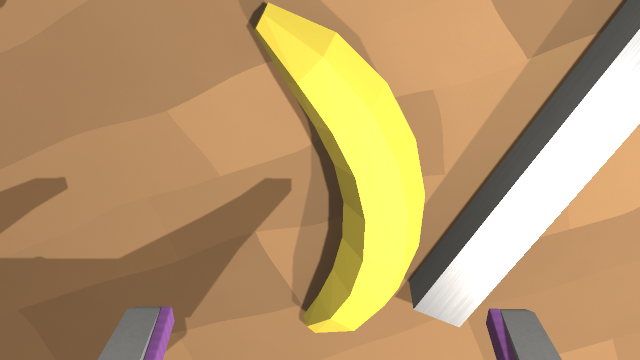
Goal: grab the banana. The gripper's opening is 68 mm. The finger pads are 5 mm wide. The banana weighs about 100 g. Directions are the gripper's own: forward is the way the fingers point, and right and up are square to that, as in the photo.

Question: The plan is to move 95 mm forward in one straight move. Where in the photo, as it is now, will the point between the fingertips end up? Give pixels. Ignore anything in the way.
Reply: [330, 117]

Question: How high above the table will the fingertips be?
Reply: 36 mm

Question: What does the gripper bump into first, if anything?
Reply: Nothing
